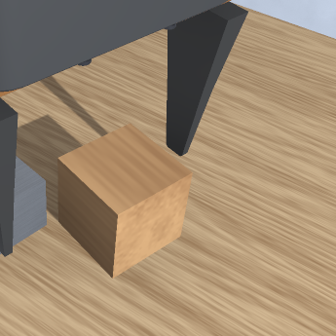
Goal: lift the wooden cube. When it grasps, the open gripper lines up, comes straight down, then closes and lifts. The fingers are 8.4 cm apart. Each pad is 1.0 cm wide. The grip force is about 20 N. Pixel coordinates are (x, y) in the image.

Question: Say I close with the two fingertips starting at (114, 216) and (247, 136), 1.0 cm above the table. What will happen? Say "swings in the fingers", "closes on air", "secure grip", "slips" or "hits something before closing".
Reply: hits something before closing
